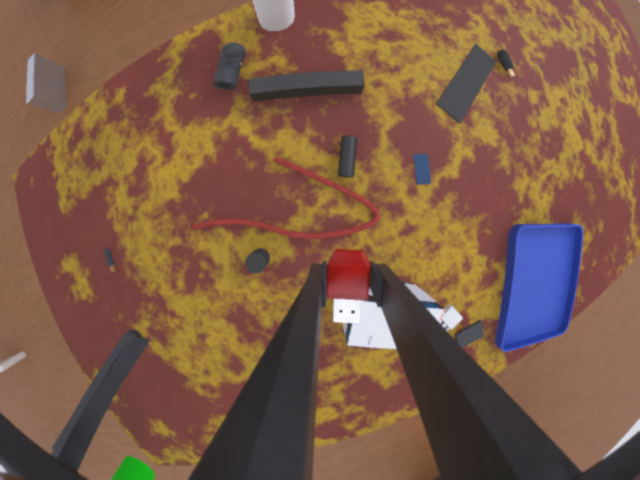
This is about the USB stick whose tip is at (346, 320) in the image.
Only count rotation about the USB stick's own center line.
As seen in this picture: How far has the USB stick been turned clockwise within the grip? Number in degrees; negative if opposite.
8
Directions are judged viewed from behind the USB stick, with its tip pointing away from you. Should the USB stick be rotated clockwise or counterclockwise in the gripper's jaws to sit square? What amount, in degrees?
8 deg counterclockwise
